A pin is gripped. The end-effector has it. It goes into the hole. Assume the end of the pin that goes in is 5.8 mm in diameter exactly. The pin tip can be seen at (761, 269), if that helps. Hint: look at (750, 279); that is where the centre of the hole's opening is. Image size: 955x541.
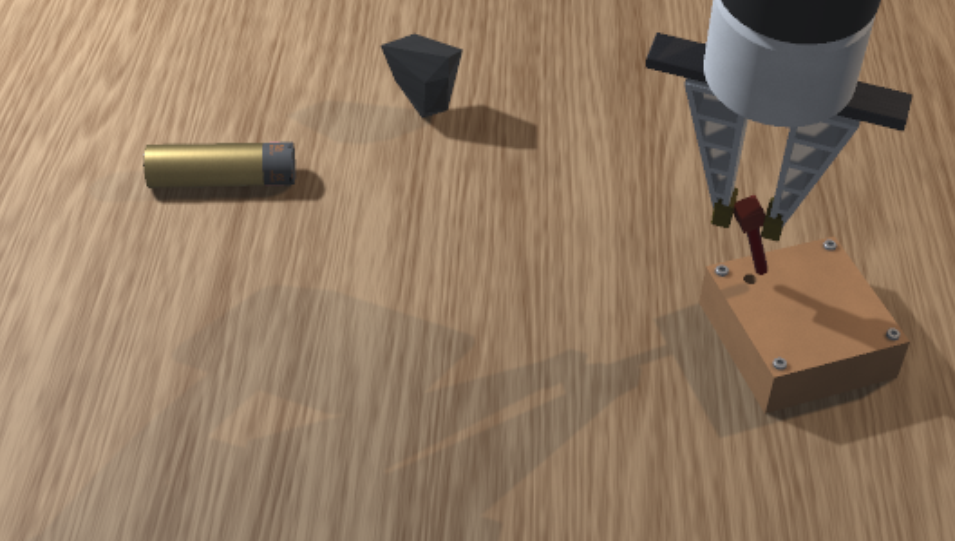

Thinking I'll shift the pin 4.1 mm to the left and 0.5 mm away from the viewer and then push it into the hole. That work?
No. Swing the pin's back end 16° to the right and 9° away from the viewer, pivoting on its tip. Then make that move, and push it straight in.
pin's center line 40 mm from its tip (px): (748, 211)
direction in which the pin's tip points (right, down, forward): [0.24, 0.64, 0.73]
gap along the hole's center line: 7.8 mm
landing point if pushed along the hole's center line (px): (758, 281)
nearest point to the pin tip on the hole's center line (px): (752, 267)
